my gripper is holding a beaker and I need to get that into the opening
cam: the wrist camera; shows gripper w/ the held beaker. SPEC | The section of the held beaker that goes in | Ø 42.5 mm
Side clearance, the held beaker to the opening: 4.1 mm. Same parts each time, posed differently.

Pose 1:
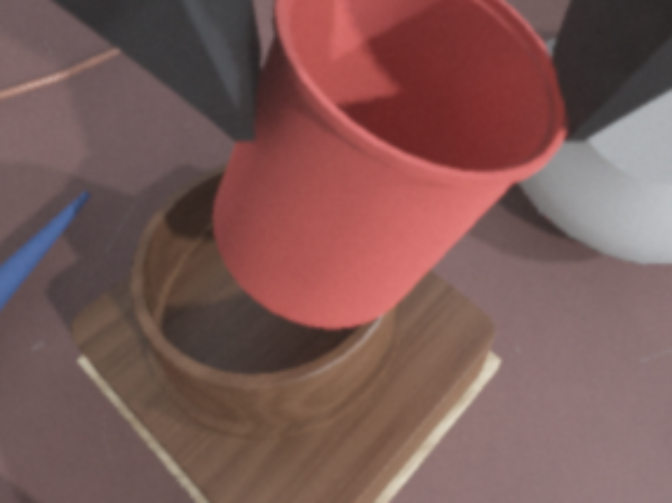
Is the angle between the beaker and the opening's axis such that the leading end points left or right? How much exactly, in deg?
Left, 21 degrees

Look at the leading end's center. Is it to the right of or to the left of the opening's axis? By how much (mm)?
Right, 11 mm
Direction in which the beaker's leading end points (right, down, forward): [-0.41, 0.61, 0.67]

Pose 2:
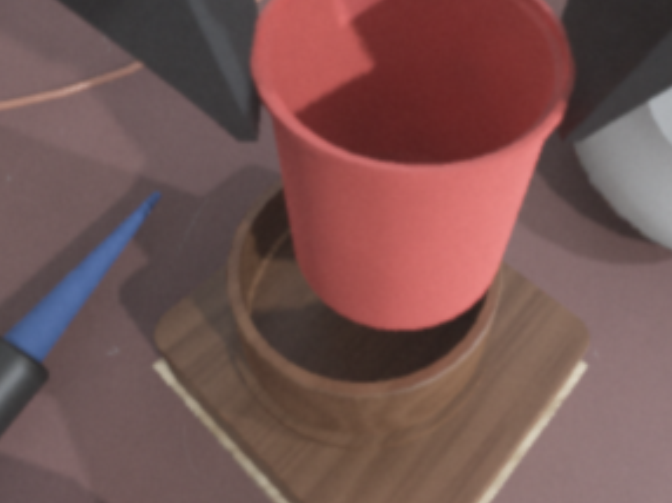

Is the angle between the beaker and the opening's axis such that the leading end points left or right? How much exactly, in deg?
0 degrees

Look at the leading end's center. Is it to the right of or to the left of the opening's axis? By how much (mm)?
Right, 6 mm

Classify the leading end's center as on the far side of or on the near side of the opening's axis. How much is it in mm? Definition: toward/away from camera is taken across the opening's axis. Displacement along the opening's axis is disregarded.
Far side, 5 mm

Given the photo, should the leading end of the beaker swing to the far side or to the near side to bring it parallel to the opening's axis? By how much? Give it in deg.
0 degrees
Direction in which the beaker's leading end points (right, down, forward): [-0.06, 0.65, 0.76]

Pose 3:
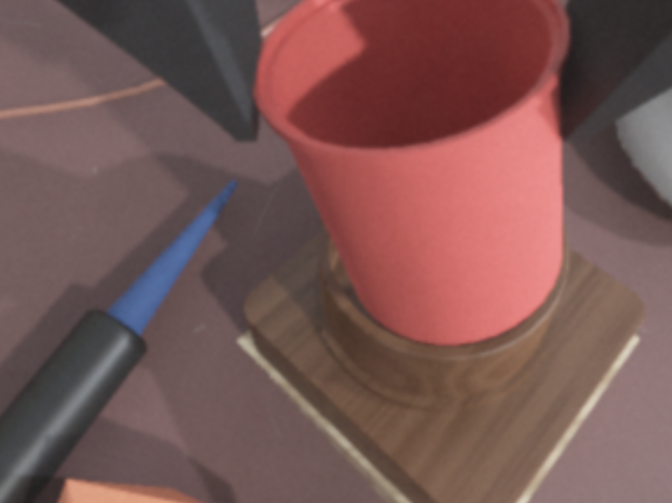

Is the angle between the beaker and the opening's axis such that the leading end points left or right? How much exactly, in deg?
Right, 14 degrees

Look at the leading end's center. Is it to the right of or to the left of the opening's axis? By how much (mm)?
Right, 3 mm

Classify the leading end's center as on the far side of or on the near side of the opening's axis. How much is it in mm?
Near side, 9 mm

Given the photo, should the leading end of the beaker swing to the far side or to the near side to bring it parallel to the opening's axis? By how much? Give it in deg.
Far side, 4 degrees
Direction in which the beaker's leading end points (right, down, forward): [0.18, 0.72, 0.68]

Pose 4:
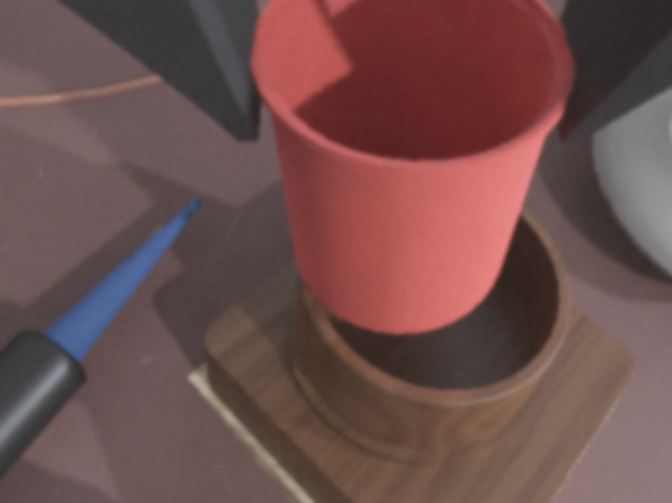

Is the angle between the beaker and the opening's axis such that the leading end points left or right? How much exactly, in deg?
Right, 5 degrees

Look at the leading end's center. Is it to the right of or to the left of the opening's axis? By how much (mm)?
Left, 10 mm

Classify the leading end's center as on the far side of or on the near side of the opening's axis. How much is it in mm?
Far side, 3 mm

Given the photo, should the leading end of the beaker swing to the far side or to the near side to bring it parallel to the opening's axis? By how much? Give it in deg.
Near side, 5 degrees
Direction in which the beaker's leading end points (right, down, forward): [-0.06, 0.67, 0.74]
